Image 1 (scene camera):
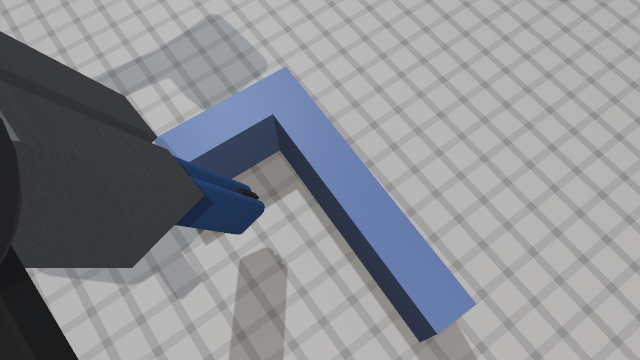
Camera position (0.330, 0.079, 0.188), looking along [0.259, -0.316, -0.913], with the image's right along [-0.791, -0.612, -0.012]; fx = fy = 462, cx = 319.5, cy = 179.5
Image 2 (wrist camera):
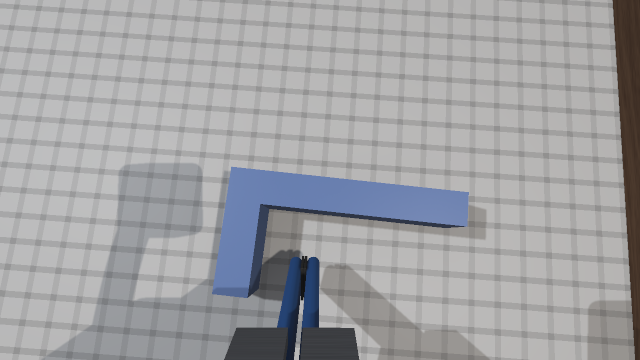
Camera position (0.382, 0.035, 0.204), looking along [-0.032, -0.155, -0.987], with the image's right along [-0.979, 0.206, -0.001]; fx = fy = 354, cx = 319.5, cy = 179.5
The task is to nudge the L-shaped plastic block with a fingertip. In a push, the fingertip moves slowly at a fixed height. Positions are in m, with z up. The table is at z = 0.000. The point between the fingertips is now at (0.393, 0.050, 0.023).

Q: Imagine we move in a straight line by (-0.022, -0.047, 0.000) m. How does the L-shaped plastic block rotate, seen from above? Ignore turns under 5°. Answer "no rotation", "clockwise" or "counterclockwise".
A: no rotation
